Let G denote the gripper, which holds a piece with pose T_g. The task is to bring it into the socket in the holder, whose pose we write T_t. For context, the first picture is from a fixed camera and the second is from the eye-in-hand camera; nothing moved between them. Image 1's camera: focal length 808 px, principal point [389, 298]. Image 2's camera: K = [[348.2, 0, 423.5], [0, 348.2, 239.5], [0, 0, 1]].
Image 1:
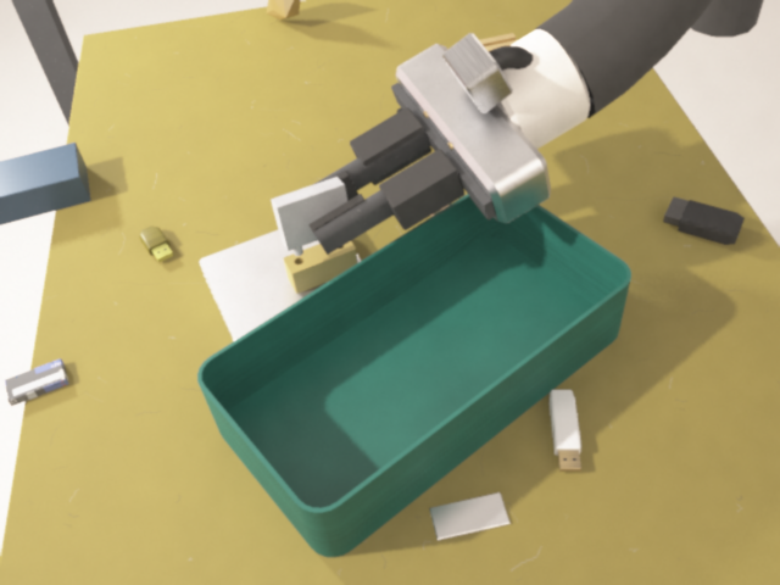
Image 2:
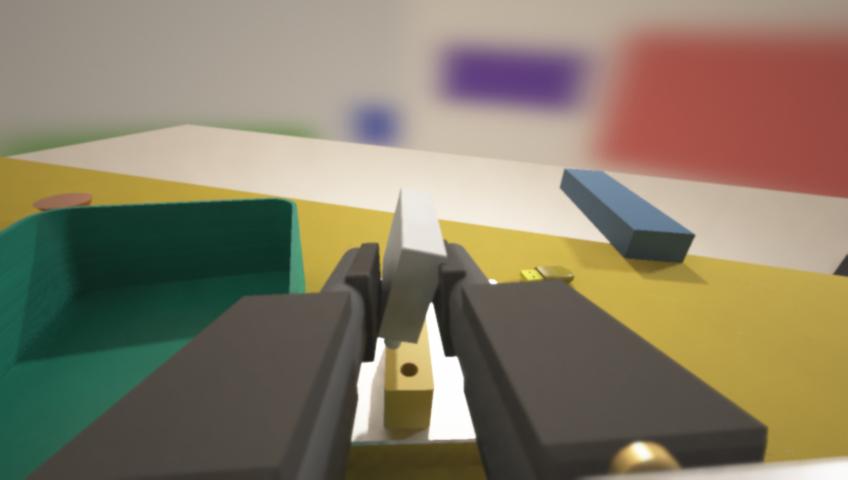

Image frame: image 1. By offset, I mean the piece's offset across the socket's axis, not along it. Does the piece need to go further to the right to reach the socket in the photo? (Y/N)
N

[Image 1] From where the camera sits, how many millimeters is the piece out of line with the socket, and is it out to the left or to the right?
1 mm, to the right

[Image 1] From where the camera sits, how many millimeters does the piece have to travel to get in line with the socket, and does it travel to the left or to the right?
1 mm, to the left

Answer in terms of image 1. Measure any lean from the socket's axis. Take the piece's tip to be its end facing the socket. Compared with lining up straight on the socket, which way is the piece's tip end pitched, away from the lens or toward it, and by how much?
Toward the lens, 11°

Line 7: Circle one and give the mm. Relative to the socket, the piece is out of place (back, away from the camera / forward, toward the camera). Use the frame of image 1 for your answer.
Forward, toward the camera, 6 mm
